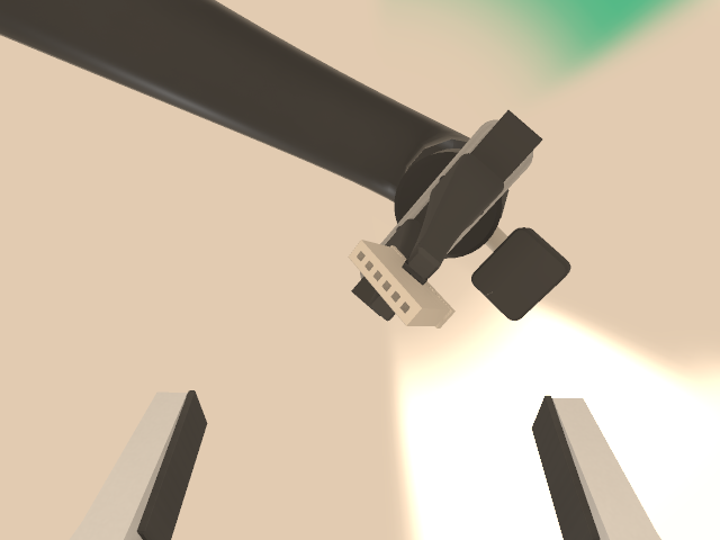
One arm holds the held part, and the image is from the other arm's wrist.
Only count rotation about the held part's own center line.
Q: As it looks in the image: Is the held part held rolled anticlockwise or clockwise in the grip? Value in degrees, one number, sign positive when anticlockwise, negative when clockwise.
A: 3
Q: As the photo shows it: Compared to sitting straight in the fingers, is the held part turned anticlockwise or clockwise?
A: anticlockwise
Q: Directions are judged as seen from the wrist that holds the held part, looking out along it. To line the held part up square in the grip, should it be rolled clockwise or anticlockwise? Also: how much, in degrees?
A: anticlockwise, 3°
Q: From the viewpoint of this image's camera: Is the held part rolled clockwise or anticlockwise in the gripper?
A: anticlockwise
